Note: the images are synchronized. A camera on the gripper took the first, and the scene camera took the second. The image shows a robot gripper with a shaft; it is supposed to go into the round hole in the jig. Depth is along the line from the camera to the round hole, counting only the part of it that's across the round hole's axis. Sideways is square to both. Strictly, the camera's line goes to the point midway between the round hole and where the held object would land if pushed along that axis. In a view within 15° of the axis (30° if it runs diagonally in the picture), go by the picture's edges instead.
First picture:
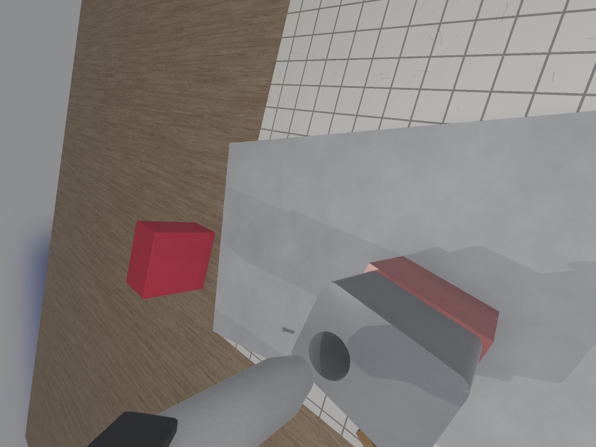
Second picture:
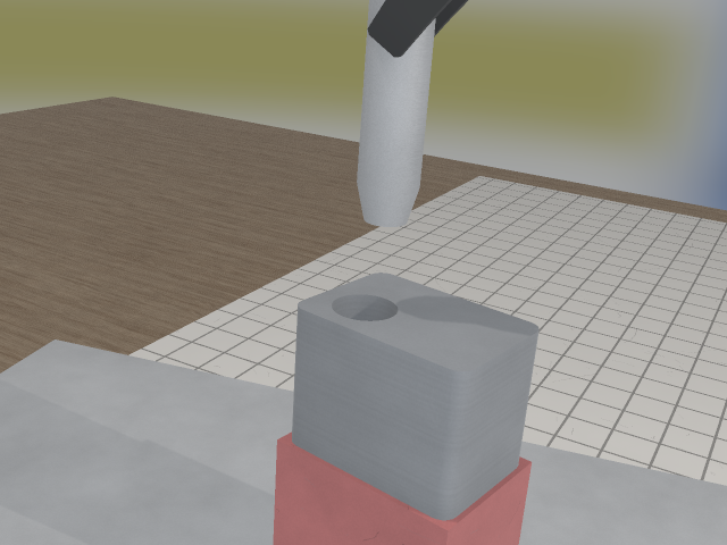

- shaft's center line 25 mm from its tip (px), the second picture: (390, 160)
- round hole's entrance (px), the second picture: (364, 307)
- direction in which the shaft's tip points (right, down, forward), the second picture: [-0.07, 0.93, 0.35]
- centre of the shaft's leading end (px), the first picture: (298, 374)
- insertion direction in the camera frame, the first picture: [0.59, 0.03, 0.81]
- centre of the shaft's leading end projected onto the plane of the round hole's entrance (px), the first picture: (336, 349)
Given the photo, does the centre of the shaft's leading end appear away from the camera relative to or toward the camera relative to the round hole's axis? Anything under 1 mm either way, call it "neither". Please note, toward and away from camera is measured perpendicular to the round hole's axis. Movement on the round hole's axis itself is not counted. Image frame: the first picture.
toward
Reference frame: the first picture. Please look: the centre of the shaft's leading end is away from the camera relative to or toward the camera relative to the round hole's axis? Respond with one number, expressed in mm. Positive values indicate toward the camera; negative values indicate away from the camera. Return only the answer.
7.0
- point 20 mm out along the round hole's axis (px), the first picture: (309, 368)
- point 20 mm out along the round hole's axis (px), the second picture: (368, 262)
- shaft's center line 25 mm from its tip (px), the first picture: (262, 397)
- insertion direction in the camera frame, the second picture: [-0.07, 0.93, 0.35]
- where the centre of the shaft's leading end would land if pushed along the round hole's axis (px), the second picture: (378, 304)
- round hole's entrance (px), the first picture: (328, 355)
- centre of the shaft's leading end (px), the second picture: (385, 220)
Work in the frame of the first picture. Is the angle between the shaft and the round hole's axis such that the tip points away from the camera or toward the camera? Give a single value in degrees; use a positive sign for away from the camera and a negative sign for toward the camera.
0
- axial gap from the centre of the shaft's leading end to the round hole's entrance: 37.5 mm
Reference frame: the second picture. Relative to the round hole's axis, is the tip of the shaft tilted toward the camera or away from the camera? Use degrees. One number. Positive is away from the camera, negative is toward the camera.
0
